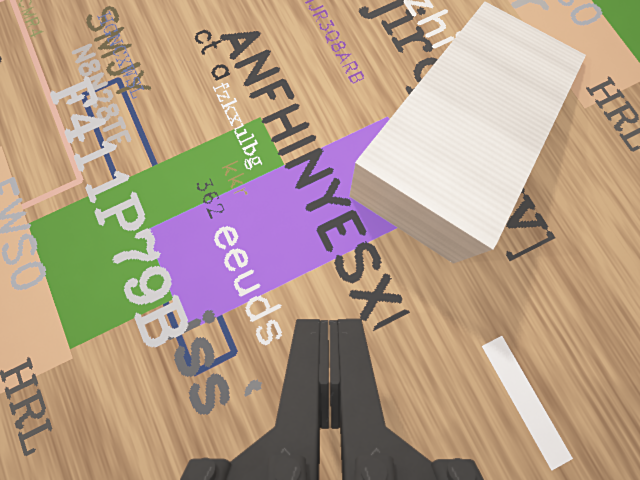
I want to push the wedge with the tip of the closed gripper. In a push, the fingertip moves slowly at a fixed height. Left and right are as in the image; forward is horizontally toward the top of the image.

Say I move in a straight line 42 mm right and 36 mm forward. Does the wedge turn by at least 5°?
Yes.
